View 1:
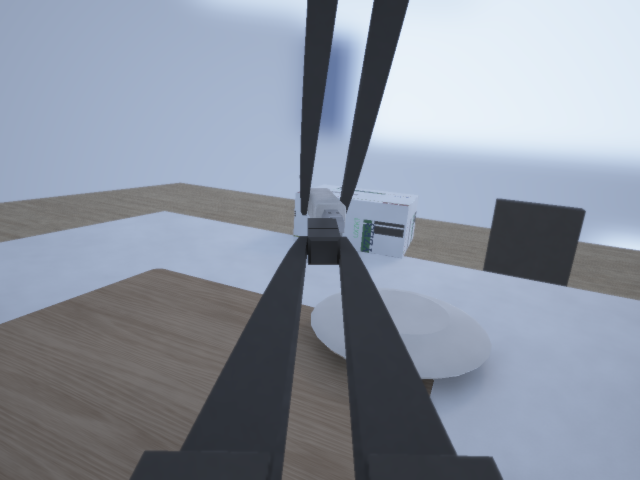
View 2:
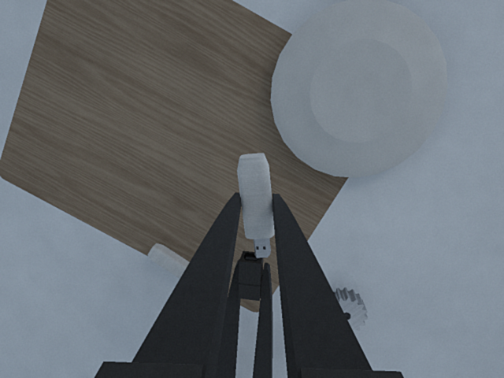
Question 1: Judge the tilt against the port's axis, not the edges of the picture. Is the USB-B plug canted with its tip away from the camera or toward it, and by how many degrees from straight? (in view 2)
Tip toward the camera, 2°
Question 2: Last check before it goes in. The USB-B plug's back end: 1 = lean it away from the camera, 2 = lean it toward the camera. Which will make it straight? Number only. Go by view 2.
2
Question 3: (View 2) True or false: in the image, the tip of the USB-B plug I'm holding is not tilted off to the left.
True
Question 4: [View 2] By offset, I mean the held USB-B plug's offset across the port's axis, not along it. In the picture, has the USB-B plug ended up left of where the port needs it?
No
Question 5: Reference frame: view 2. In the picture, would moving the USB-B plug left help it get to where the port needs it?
Yes
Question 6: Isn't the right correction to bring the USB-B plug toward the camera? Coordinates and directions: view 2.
No
